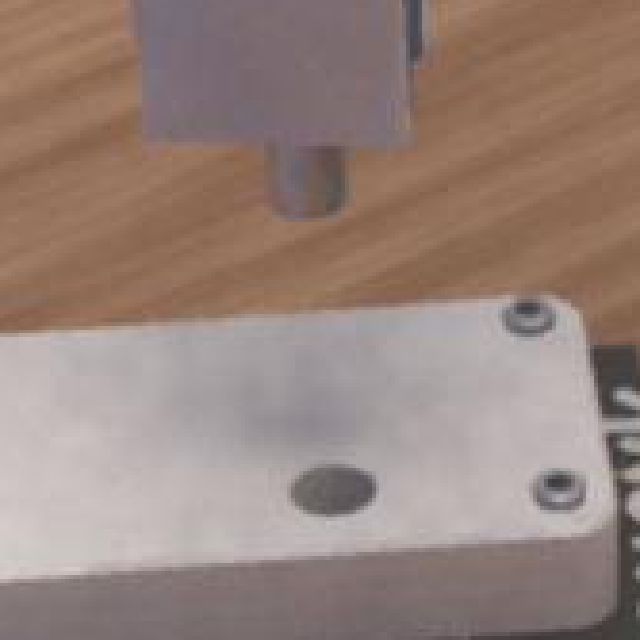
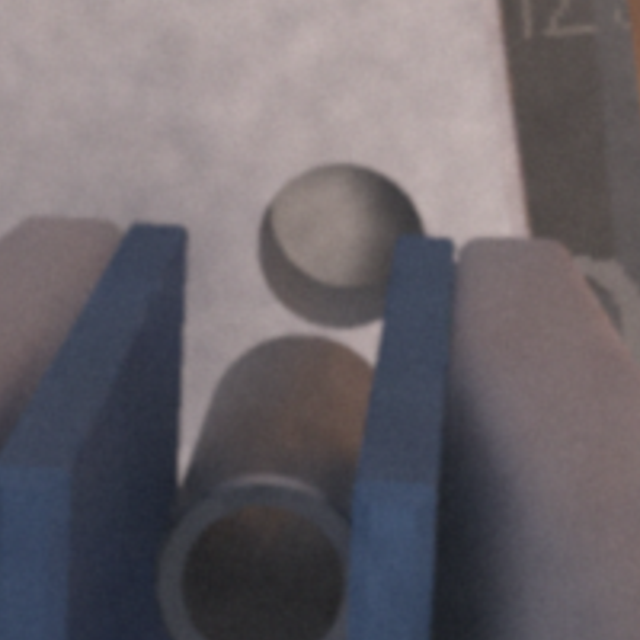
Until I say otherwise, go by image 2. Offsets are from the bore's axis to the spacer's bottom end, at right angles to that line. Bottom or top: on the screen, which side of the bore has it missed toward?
bottom

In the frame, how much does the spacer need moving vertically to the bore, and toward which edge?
1 mm, toward the top edge
